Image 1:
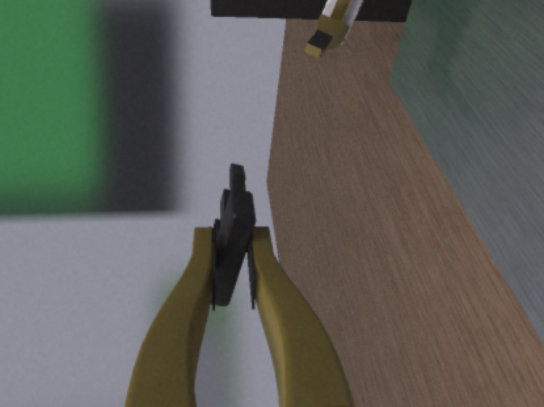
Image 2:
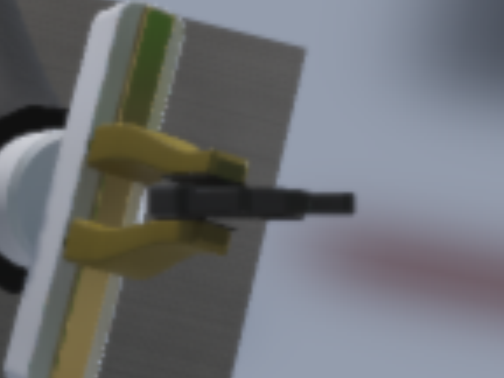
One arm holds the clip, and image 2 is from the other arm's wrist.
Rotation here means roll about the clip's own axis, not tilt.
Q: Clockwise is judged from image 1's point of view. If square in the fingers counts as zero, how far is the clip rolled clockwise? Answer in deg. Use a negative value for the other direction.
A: 13.5
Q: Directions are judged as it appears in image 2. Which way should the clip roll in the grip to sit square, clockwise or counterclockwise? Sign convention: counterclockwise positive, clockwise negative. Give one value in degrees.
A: -13.5
